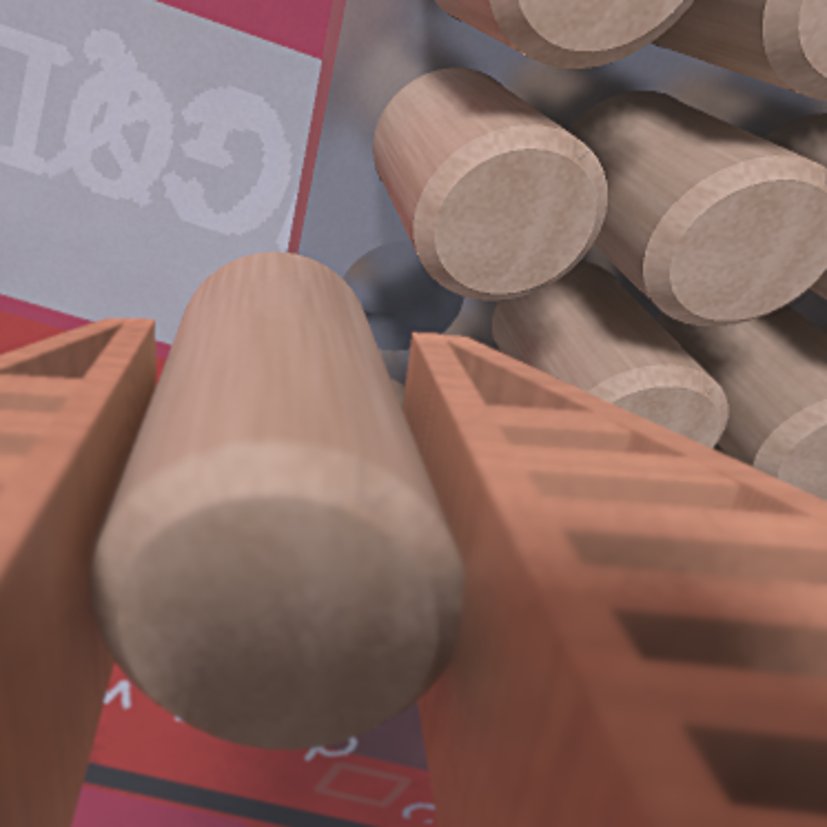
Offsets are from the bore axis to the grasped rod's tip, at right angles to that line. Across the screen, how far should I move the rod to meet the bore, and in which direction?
17 mm to the right

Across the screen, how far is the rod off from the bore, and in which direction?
17 mm to the left

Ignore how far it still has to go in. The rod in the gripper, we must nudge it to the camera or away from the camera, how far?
Away from the camera, 20 mm.

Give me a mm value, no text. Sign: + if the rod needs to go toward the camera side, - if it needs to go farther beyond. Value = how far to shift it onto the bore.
-20

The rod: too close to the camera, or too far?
Too close

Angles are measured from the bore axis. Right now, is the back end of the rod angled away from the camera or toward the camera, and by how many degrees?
Toward the camera, 11 degrees

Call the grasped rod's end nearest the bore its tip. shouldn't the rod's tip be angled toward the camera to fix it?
yes
